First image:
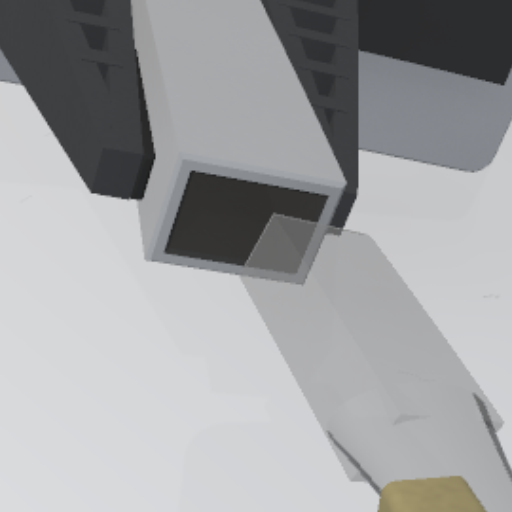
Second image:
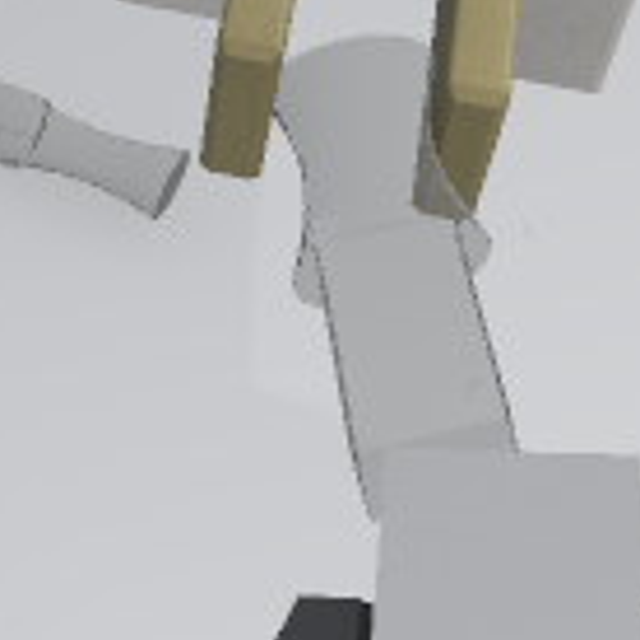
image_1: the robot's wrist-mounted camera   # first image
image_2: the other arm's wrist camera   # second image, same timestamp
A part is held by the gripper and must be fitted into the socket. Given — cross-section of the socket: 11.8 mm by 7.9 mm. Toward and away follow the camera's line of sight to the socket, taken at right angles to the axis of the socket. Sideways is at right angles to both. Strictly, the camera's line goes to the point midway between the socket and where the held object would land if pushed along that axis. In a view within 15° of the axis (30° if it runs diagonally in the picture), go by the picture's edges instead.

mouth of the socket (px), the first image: [245, 224]
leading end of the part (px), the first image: [304, 252]
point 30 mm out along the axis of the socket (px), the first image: [316, 491]
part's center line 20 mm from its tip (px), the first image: [409, 418]
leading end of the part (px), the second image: [439, 470]
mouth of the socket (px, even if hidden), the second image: [512, 518]
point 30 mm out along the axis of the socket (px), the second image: [510, 222]
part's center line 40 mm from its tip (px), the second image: [356, 111]
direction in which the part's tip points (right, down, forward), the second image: [0.09, 0.45, -0.89]
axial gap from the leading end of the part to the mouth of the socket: 0.3 cm
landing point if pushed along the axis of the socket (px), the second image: [438, 510]
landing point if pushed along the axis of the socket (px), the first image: [296, 229]
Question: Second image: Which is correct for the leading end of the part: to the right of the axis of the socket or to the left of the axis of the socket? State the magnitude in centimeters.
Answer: left, 0.5 cm
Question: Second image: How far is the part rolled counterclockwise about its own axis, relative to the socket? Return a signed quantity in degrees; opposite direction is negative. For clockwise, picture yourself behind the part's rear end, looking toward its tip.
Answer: -9.1
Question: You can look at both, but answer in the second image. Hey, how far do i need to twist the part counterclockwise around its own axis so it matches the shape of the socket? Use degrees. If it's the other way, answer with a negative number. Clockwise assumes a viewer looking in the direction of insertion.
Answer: 9.1
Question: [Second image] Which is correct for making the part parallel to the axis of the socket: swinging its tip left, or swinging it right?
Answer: left
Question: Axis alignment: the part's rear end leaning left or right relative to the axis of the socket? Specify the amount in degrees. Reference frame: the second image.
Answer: left, 11.3 degrees
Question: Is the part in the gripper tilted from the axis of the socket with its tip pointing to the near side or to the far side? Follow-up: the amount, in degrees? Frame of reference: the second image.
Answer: far side, 1.1 degrees
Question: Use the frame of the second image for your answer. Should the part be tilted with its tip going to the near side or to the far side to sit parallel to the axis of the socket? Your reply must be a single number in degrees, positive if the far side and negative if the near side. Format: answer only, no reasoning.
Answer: -1.1
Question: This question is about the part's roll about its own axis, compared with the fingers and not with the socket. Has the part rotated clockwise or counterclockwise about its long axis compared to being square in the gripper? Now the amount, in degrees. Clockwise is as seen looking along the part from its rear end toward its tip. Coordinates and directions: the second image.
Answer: clockwise, 21.6 degrees
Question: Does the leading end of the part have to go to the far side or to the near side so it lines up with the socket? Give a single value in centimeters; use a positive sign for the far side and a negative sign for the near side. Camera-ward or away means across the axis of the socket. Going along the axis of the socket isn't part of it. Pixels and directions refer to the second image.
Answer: 0.0
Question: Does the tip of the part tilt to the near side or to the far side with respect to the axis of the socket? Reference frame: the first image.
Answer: near side
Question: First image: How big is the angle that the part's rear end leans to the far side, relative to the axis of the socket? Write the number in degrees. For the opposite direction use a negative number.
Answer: 5.0
